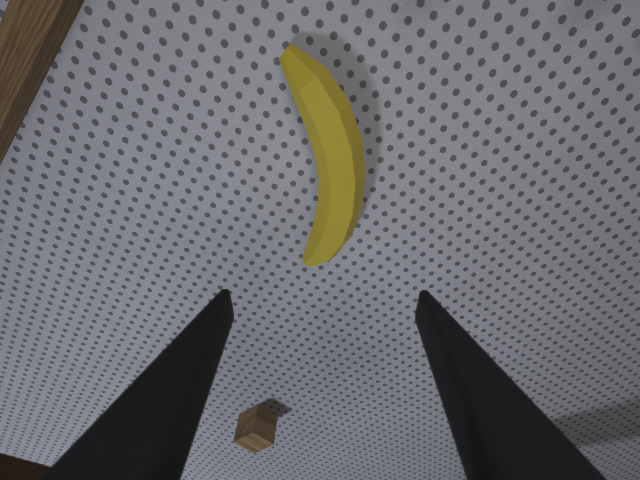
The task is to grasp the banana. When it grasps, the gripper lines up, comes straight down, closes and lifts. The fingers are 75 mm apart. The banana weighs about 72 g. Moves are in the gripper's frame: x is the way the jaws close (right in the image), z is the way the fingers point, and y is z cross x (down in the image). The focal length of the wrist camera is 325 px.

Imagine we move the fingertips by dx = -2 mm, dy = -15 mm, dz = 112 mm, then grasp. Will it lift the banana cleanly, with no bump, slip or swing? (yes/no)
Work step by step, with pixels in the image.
Open fingertips: (266, 171) and (377, 171)
Their height above the table: 8 mm
Way in: clear.
The fingers overlap it by 19 mm from their tips.
Width at the pads: 32 mm
Once gripped, the pads press on it about 5° from head-on.
Weight: about 72 g
Center of mass: (331, 177), 7 mm horizontally from the middle of where it's gripped
The pads can hold that.
Answer: yes

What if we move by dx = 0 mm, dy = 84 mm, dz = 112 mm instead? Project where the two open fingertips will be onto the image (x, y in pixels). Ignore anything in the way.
(279, 285) and (369, 286)

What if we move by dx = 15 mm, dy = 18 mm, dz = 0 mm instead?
(271, 334) and (444, 335)

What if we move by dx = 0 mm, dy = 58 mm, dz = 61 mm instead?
(267, 304) and (381, 305)

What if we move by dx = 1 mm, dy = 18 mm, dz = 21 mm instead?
(248, 300) and (402, 301)

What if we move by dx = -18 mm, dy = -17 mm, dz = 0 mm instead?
(179, 269) and (376, 270)

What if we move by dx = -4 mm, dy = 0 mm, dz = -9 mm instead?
(214, 318) and (410, 320)

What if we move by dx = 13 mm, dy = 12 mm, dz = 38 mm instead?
(277, 270) and (421, 271)

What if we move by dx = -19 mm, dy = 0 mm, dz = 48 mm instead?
(219, 241) and (360, 241)
